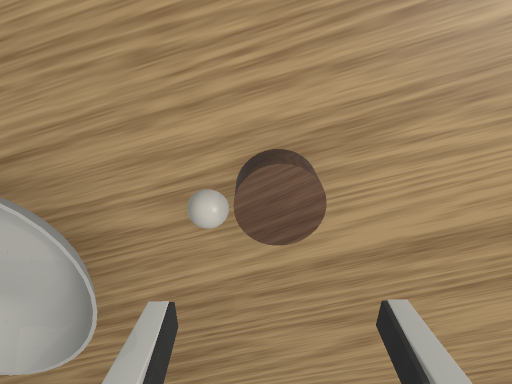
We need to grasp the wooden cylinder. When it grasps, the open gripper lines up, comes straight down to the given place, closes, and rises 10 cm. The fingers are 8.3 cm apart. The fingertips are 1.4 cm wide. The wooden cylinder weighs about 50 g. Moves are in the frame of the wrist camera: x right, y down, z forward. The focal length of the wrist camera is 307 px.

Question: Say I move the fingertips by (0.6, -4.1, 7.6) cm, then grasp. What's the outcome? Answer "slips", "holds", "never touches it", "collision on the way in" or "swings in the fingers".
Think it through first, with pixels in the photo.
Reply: Open fingertips: (215, 205) and (341, 204)
Their height above the table: 2.6 cm
Way in: clear.
The fingers overlap it by 0.3 cm from their tips.
Width at the pads: 5.9 cm
Once gripped, the pads press on it head-on.
Weight: about 50 g
Center of mass: (278, 197), 0.0 cm horizontally from the middle of where it's gripped
The pads can hold that.
Answer: holds

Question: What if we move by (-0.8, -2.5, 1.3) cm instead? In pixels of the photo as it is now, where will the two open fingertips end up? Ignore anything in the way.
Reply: (165, 247) and (349, 246)

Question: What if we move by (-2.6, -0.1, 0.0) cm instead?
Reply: (114, 310) and (316, 309)

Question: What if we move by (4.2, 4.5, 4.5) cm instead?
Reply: (272, 362) and (420, 361)

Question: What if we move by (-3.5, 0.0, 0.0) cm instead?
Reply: (91, 314) and (293, 312)
